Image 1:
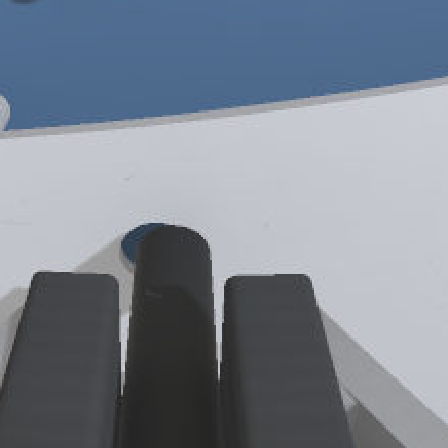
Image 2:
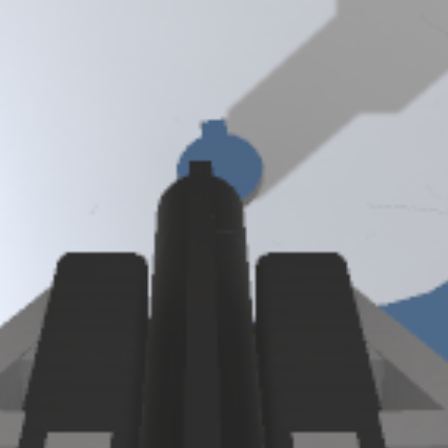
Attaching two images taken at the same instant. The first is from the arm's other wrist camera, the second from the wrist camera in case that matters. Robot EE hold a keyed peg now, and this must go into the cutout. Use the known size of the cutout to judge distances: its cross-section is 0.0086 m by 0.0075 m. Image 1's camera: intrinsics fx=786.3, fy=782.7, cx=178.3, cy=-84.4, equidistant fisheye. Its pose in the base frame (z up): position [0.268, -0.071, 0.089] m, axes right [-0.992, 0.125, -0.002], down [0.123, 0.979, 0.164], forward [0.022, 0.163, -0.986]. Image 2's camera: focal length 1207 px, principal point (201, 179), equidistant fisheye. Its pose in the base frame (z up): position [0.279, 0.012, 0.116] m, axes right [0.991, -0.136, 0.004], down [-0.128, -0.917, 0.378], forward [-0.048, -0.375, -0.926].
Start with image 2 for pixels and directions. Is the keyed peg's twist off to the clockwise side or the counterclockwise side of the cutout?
clockwise

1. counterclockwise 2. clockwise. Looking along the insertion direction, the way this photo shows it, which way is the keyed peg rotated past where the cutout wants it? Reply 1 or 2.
2
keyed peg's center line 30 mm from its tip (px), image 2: (201, 412)
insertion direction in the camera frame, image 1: [0.00, -0.16, 0.99]
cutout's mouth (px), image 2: (220, 174)
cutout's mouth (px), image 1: (156, 252)
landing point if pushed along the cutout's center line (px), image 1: (173, 236)
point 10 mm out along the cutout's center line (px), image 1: (153, 312)
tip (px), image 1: (173, 254)
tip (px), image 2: (200, 212)

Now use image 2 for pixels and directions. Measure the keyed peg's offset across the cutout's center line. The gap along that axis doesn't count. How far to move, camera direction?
2.1 mm toward the camera.

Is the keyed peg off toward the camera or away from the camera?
away from the camera
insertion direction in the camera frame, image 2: [0.00, -0.38, 0.93]
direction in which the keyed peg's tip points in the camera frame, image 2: [0.00, -0.38, 0.93]
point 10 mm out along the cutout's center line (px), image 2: (222, 222)
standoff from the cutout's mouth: 3.3 mm
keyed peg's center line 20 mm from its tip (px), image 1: (171, 396)

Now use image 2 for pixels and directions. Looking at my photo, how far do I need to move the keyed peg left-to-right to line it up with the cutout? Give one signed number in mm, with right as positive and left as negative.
+1.7 mm

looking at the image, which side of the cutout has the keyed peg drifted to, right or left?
left
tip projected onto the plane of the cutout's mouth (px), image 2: (200, 197)

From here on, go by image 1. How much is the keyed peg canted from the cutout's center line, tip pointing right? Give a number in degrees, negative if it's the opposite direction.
0
